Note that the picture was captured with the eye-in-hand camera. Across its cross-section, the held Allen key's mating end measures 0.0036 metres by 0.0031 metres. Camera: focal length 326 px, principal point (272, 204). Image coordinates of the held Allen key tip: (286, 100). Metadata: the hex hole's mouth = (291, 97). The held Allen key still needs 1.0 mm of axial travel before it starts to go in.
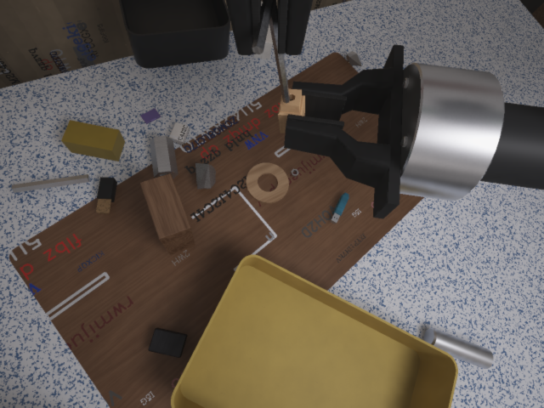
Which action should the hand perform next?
Swing the held Allen key's back end 2.6° right and 5.1° away from the camera, pivoting on its tip. Shift the held Allen key 2.4 mm right and 2.5 mm away from the camera. Then push it straight in.

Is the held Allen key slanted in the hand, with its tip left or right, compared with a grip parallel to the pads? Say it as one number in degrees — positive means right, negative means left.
7.9

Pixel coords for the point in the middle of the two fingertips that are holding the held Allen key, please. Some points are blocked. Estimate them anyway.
(269, 30)

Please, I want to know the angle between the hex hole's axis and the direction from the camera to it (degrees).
38.5°

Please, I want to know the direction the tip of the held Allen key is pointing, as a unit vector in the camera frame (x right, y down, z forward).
[0.13, 0.26, 0.96]

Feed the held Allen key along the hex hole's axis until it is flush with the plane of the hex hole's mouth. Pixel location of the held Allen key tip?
(286, 101)

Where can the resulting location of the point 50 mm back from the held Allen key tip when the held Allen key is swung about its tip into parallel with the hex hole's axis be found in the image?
(279, 8)
